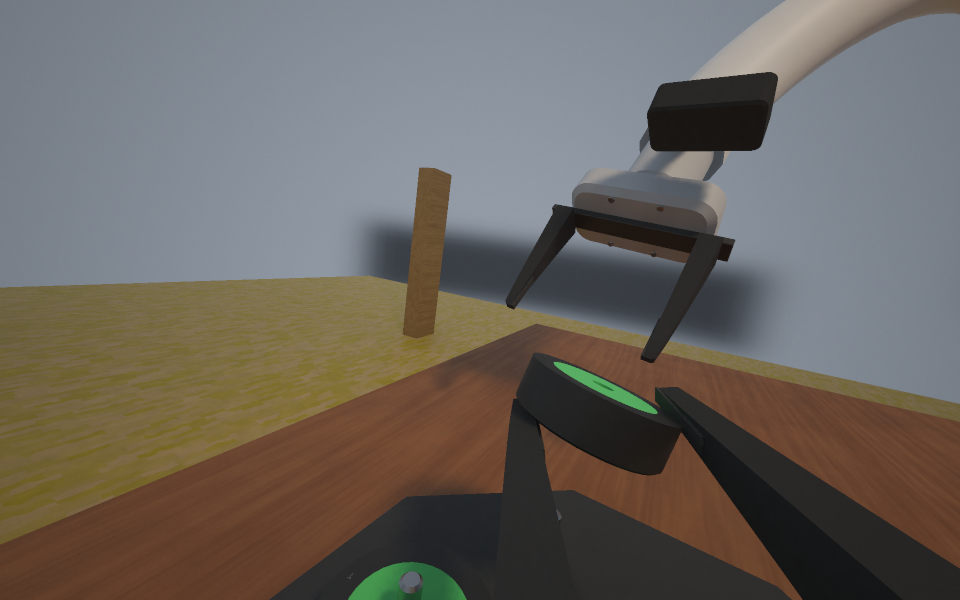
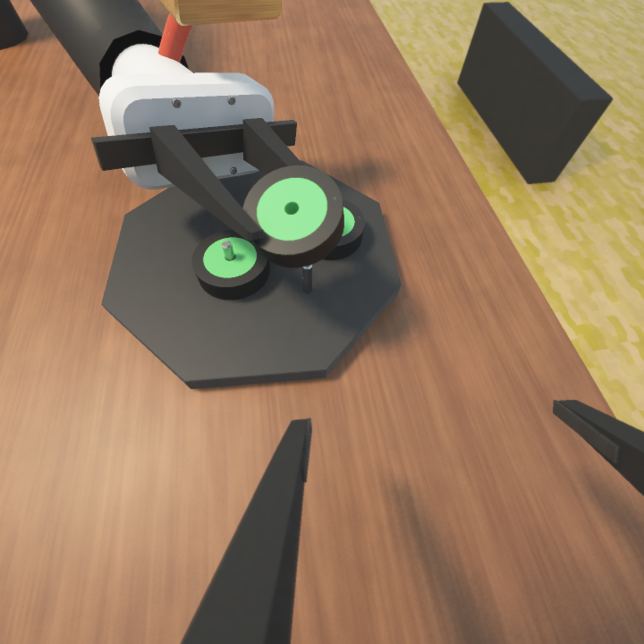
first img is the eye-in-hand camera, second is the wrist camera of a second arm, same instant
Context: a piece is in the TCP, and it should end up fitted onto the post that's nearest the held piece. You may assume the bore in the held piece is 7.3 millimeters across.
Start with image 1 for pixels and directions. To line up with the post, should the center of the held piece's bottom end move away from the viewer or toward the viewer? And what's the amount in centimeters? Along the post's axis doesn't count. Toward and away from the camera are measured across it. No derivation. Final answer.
0.0 cm
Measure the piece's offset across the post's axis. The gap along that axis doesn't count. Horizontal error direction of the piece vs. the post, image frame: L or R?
R
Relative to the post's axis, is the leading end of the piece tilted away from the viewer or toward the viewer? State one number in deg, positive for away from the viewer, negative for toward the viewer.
-11
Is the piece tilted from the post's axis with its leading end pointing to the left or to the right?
Left
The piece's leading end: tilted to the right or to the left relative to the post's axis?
Left
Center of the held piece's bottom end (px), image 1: x=584, y=427
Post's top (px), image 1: x=552, y=511
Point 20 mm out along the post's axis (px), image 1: x=562, y=460
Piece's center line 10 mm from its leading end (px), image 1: x=596, y=400
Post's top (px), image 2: x=307, y=264
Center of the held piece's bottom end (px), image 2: x=297, y=225
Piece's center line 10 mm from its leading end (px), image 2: x=293, y=214
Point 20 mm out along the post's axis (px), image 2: x=306, y=241
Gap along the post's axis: 3.4 cm
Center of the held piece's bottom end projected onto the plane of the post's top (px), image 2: x=299, y=266
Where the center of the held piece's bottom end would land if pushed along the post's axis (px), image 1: x=567, y=517
